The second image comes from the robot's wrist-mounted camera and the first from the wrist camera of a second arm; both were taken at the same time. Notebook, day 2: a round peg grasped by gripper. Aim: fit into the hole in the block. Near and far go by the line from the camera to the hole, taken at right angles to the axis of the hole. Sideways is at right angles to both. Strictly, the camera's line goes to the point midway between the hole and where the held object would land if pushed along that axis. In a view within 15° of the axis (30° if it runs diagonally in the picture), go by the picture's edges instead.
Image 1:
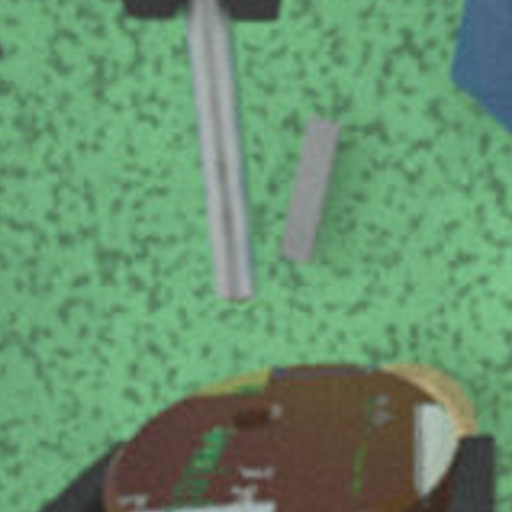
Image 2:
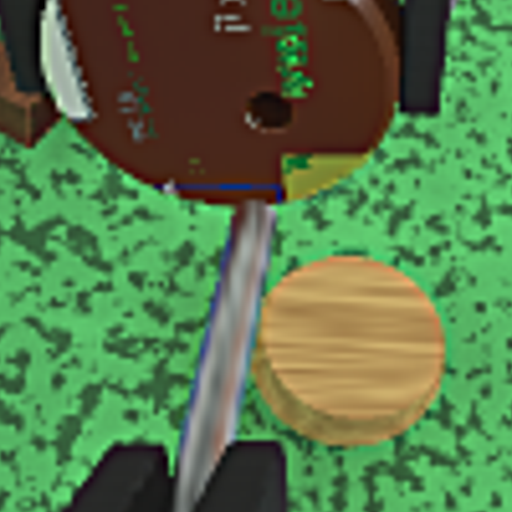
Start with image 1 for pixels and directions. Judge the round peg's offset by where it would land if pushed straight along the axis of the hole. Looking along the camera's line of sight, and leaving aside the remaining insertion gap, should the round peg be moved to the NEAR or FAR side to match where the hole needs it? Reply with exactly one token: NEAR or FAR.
NEAR
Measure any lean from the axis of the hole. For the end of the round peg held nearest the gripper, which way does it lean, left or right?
right
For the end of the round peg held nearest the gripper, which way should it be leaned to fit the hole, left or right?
left
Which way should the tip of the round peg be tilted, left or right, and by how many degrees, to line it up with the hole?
Right, 2 degrees
